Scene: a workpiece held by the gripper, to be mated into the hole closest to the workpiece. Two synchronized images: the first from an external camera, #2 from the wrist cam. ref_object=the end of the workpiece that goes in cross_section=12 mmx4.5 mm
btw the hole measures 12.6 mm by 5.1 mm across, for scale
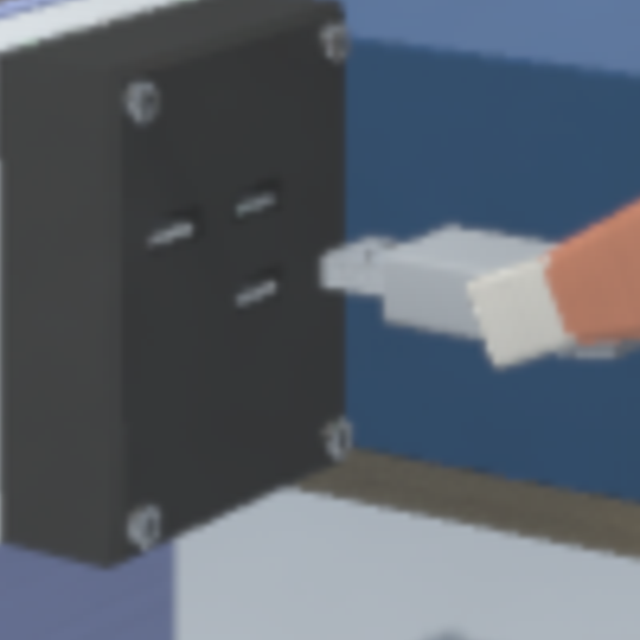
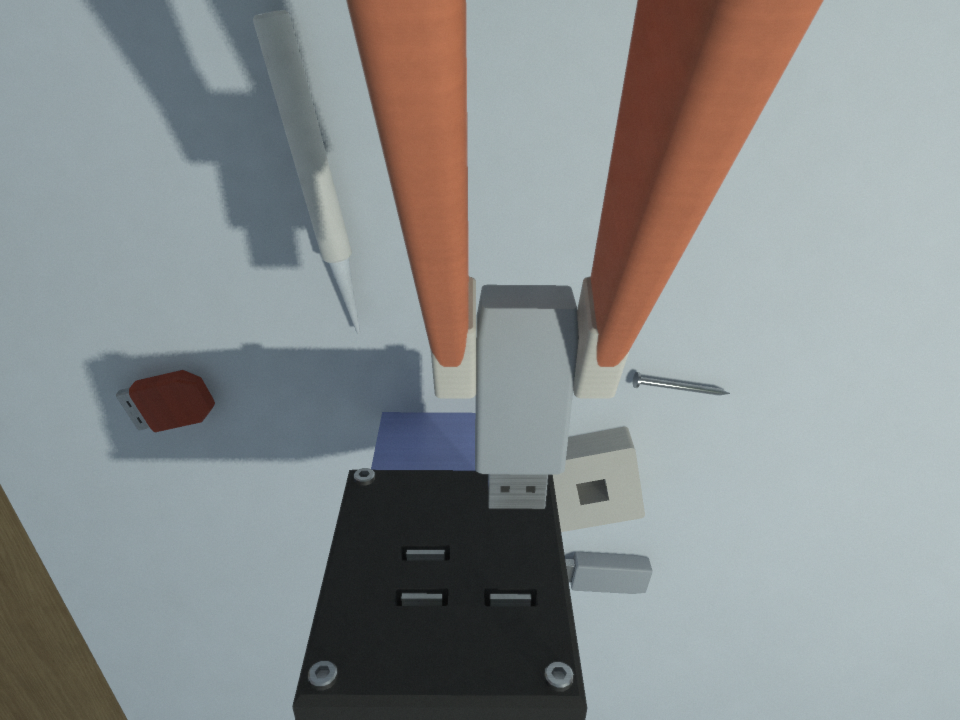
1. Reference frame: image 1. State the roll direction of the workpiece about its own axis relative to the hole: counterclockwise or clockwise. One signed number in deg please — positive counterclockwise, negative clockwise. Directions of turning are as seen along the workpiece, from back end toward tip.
0
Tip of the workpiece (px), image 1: (346, 261)
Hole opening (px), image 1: (175, 229)
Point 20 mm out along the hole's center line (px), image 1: (286, 249)
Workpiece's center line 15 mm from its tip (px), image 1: (434, 277)
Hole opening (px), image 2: (510, 597)
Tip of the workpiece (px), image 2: (516, 501)
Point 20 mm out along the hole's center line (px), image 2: (514, 537)
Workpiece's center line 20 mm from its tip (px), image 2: (520, 427)
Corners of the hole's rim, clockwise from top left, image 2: (484, 588), (536, 588), (538, 606), (484, 606)
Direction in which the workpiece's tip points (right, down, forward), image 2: [-0.01, 0.84, 0.54]
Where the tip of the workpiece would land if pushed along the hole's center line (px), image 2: (510, 596)
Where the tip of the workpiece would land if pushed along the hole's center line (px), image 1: (175, 231)
